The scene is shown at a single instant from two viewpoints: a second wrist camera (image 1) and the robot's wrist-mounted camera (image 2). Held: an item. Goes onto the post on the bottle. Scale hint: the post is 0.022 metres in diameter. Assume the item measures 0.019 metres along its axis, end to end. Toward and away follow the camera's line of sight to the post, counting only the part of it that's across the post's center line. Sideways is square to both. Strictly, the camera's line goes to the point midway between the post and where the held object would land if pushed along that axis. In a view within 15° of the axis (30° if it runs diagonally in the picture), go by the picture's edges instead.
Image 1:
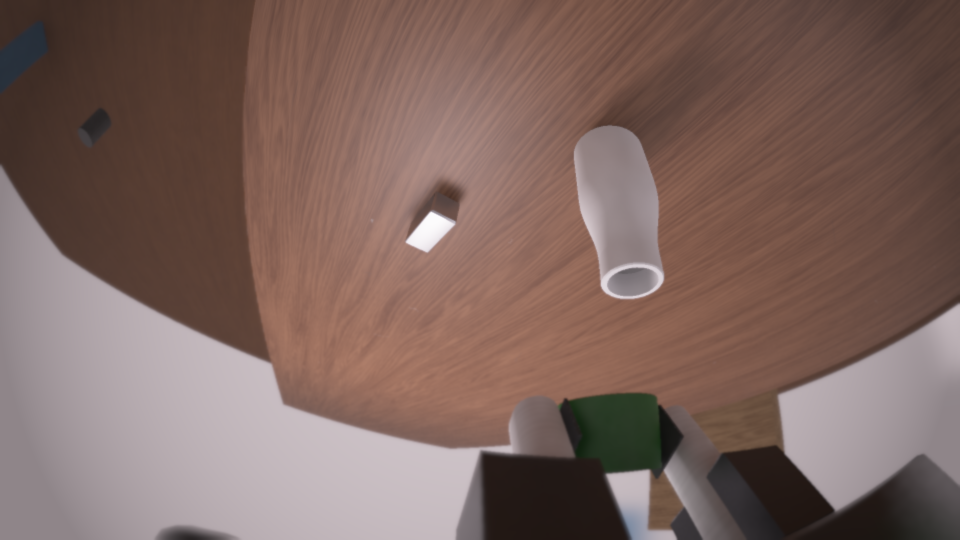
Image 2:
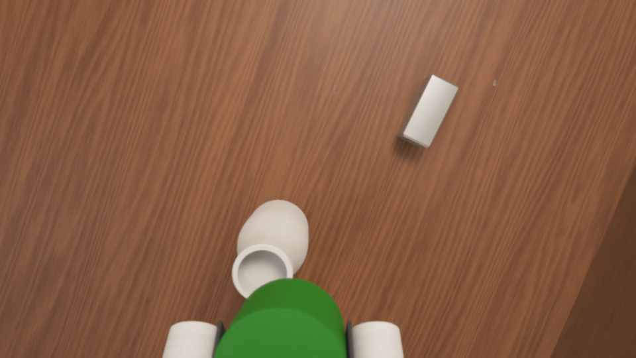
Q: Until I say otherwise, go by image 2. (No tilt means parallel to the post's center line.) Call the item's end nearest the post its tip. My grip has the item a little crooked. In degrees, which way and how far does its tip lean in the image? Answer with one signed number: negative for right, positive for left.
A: -4°

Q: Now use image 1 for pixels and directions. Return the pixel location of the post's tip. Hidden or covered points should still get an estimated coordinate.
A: (632, 282)

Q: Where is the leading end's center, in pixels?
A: (607, 403)

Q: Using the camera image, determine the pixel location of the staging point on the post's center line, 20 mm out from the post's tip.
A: (639, 337)

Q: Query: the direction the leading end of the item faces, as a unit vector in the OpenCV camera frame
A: [0.06, -0.85, 0.52]

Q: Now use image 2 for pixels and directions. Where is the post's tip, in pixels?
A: (262, 274)

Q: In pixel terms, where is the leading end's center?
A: (290, 331)

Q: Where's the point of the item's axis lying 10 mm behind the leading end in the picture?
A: (285, 351)

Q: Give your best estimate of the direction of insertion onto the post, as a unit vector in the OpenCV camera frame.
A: [-0.03, -0.09, 1.00]

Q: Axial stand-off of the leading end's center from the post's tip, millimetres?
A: 41.5 mm

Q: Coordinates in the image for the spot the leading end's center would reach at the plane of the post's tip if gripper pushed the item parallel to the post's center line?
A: (296, 274)

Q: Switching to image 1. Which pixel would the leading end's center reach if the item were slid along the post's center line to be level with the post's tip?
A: (600, 276)
